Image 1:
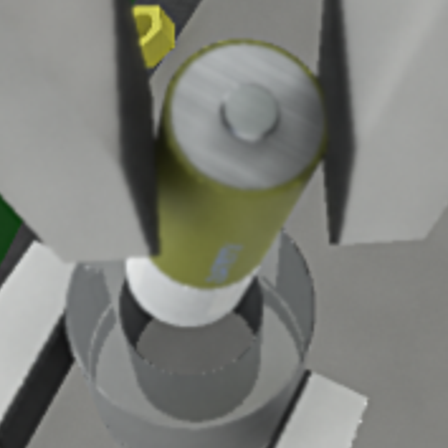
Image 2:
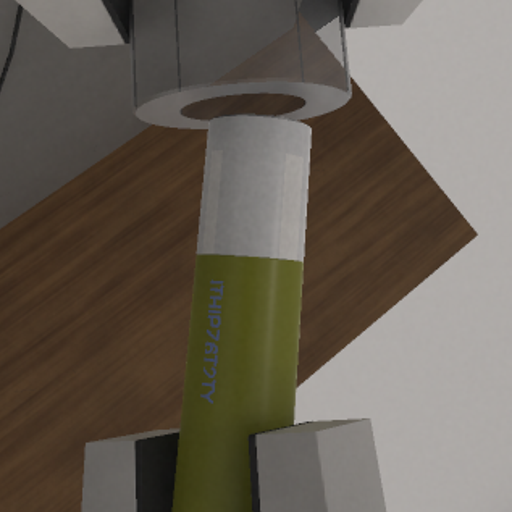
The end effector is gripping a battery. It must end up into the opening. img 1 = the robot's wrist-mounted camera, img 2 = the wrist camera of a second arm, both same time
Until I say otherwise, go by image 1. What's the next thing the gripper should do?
Tilt the battery's back end 7° left and 5° farther from the camera, pivoting on its leading end. Move the battery 4.1 mm closer to the camera. Then guide it straight in.
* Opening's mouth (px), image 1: x=191, y=305
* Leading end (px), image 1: x=187, y=268
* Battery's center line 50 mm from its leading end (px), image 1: x=248, y=115
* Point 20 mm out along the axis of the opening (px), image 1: x=185, y=248
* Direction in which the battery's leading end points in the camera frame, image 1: [-0.22, 0.25, 0.94]
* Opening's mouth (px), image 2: x=243, y=108
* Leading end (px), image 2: x=260, y=123
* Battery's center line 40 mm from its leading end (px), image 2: x=236, y=437
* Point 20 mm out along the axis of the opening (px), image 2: x=254, y=259
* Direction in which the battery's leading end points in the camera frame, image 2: [0.06, -0.96, 0.29]
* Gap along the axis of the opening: 1.7 mm
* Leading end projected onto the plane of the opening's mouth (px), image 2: x=259, y=111
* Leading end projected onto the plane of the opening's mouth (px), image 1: x=188, y=272
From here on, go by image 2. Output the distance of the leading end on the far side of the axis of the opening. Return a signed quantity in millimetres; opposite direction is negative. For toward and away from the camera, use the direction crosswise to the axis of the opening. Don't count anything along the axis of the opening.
3.4
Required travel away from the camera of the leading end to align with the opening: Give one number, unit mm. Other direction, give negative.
-3.4
